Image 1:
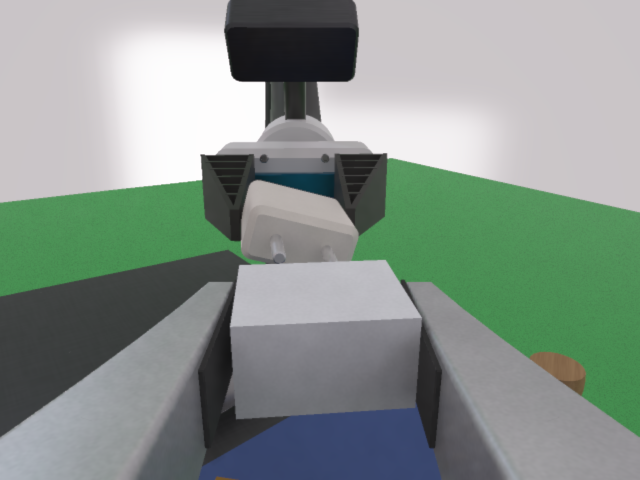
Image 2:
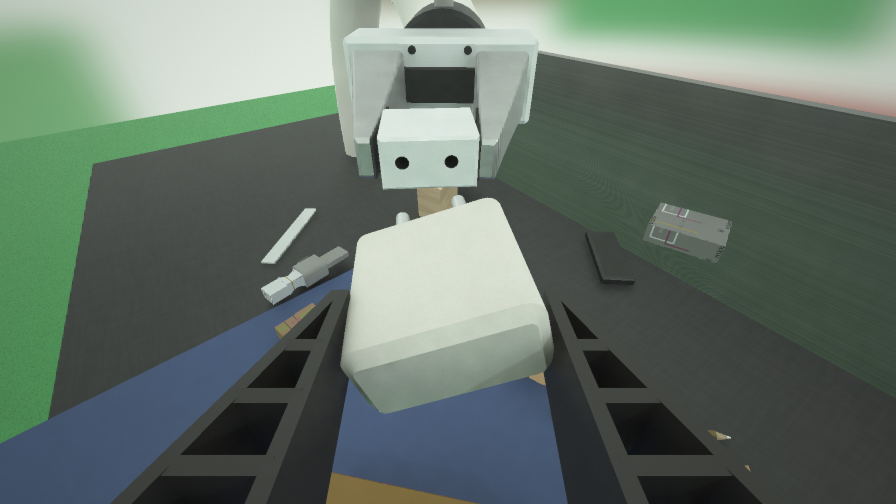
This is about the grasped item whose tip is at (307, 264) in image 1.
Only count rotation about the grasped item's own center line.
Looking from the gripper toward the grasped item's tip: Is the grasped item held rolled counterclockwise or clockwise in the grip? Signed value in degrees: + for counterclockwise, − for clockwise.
16
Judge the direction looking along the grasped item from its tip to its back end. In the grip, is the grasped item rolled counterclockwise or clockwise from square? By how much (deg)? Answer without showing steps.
16° clockwise
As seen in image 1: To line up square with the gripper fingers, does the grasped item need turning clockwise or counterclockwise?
Counterclockwise
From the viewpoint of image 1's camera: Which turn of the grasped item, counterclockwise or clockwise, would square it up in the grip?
Counterclockwise
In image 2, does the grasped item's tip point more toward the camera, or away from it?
Away
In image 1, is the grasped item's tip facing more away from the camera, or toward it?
Toward
